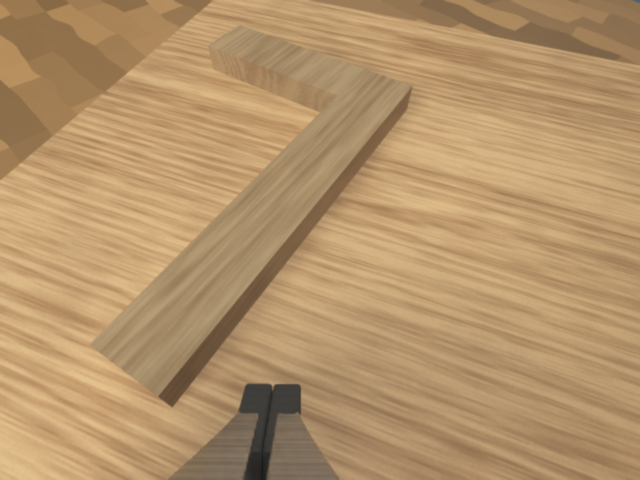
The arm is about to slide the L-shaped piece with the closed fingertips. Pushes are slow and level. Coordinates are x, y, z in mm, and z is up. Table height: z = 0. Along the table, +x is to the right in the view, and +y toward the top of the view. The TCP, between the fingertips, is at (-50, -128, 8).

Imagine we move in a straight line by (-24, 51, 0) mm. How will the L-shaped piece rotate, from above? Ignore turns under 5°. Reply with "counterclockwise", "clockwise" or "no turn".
clockwise

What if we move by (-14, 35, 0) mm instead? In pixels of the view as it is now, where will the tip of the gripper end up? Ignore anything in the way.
(238, 290)
